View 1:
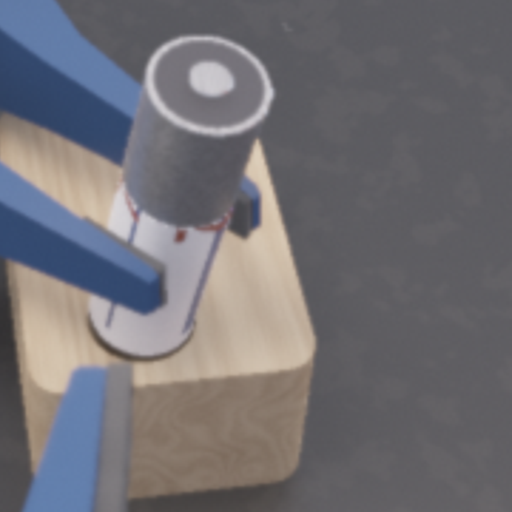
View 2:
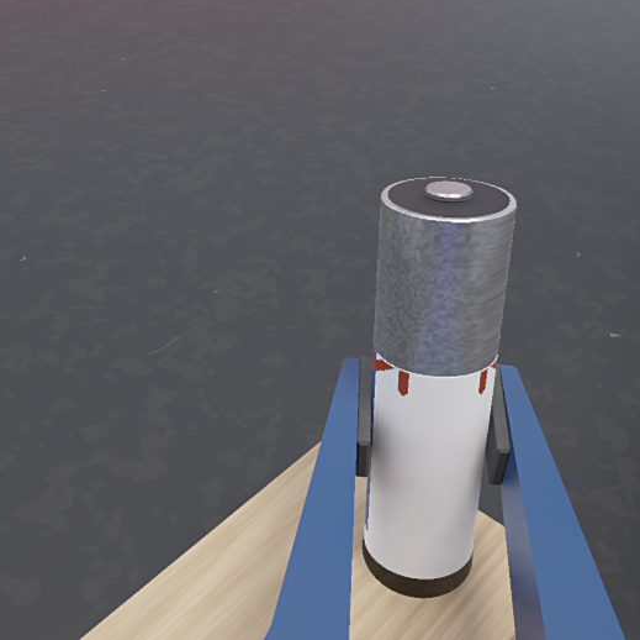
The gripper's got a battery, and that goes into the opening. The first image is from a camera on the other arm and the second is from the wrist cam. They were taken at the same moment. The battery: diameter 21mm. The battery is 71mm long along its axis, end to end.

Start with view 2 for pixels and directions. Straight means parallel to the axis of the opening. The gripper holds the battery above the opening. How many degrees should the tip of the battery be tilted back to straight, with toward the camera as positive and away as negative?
-11°
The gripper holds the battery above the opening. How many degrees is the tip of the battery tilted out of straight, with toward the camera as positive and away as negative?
+11°
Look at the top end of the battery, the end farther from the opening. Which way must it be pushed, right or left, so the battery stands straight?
Right
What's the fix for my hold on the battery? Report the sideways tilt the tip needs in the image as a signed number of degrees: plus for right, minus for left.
-2°
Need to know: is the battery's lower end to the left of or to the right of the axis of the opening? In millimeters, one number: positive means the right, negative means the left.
0
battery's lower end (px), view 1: [141, 310]
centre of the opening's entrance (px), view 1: [141, 320]
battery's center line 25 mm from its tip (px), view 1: [163, 239]
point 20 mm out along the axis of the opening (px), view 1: [143, 252]
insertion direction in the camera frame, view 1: [0.01, 0.67, 0.75]
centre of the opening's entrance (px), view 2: [417, 549]
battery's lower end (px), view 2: [417, 540]
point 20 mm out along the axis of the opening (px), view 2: [425, 481]
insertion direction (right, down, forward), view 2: [0.00, 0.79, 0.61]
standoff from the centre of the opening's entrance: 3 mm
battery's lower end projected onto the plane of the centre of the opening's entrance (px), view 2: [416, 549]
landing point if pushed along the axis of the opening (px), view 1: [141, 319]
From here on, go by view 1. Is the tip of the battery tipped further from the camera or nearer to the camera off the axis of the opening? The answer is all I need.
further
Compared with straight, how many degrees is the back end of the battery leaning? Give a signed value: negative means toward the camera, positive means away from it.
-7°
